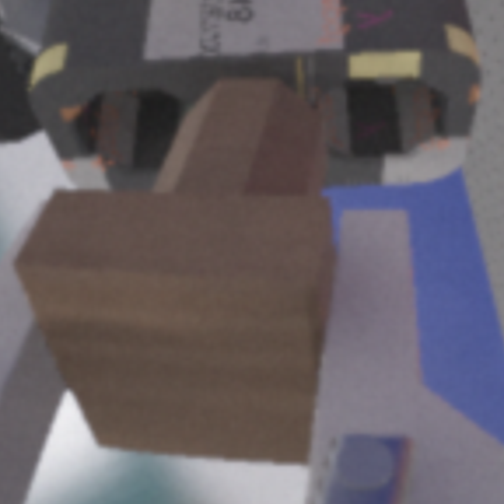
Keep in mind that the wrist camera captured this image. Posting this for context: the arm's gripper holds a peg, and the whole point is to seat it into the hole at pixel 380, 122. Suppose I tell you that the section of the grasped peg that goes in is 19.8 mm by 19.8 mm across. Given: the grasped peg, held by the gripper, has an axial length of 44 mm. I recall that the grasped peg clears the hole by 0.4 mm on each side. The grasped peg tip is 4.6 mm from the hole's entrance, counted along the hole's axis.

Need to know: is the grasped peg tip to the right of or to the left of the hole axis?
Left

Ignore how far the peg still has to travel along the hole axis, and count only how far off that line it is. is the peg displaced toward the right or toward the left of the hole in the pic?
toward the left

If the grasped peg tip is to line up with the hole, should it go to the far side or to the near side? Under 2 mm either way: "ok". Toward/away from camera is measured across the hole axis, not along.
Far side

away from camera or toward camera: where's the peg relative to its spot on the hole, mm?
toward camera, 4.1 mm

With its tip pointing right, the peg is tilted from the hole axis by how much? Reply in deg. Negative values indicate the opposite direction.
9

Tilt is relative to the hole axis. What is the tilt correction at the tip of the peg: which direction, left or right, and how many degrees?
Left, 9°
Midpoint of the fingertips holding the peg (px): (220, 245)
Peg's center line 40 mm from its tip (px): (192, 355)

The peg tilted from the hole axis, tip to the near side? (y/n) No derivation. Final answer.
No
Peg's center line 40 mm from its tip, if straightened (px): (266, 413)
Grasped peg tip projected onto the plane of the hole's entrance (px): (257, 113)
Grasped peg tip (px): (257, 139)
